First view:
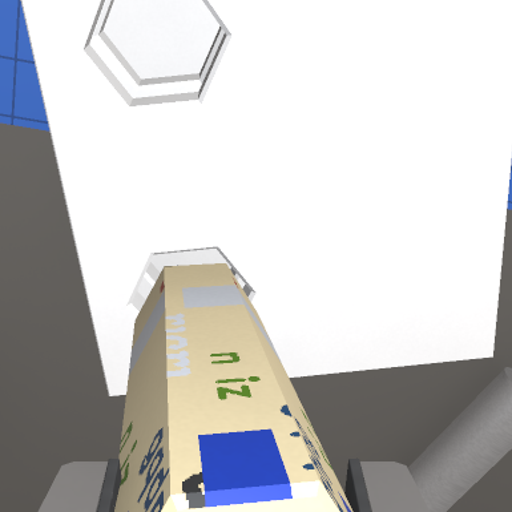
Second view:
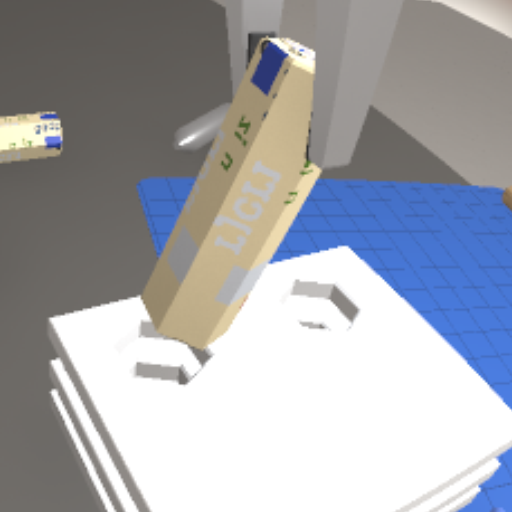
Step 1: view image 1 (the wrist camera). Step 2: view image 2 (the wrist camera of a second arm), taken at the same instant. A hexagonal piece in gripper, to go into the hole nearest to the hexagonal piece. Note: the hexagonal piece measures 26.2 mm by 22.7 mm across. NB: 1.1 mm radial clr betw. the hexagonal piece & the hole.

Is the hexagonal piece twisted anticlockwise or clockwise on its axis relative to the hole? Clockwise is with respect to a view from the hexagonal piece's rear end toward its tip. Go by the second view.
Clockwise
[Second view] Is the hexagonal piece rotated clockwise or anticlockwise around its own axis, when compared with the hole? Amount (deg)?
Clockwise, 5 degrees
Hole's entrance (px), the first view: (191,299)
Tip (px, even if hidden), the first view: (196,315)
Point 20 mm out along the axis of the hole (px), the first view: (189,353)
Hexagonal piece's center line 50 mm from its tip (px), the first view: (218,438)
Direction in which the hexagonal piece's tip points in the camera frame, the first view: [-0.12, -0.14, 0.98]
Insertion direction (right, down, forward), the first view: [-0.04, -0.40, 0.92]
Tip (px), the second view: (182,317)
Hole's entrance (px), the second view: (161,348)
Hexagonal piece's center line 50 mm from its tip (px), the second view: (262,167)
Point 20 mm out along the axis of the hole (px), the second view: (169,296)
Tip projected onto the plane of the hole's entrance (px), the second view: (177,349)
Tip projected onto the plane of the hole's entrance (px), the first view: (197,283)
